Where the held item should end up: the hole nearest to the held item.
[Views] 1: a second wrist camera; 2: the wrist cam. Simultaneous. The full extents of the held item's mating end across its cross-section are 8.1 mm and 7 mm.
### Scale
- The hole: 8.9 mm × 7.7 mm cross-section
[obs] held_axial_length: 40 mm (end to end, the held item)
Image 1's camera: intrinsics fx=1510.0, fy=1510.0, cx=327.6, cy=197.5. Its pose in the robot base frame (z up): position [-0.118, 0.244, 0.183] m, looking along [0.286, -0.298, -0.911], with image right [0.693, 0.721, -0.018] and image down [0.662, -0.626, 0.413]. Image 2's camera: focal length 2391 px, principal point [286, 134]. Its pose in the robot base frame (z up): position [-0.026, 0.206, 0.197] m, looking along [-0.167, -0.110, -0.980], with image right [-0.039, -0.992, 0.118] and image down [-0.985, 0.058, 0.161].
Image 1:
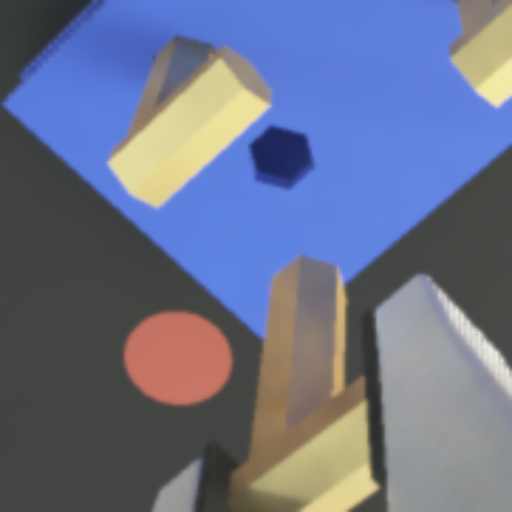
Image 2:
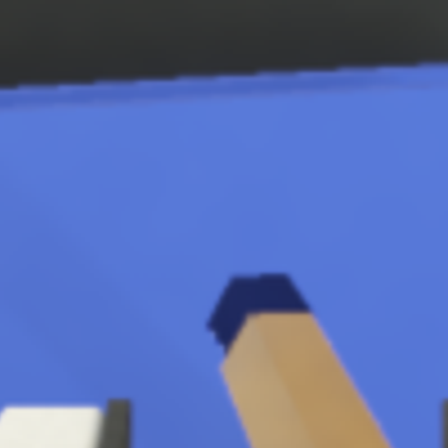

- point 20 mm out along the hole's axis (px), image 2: [291, 388]
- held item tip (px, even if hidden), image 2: [280, 363]
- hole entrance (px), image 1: [280, 157]
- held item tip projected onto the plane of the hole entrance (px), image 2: [236, 267]

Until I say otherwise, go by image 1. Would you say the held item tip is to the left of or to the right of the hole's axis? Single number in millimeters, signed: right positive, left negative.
4.6

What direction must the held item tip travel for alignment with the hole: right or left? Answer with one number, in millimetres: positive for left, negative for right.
4.6

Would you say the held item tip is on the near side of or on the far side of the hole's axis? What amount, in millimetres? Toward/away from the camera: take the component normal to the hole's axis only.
1.6 mm to the far side
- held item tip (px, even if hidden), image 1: [309, 285]
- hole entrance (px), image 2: [261, 321]
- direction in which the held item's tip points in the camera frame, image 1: [0.03, -0.42, 0.91]

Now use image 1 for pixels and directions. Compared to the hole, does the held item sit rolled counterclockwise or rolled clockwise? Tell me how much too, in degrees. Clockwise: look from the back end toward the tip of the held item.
2 degrees clockwise

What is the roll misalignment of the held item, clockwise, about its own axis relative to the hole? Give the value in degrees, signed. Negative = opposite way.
2
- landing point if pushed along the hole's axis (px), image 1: [316, 173]
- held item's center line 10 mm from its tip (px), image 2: [300, 404]
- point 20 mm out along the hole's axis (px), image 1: [271, 228]
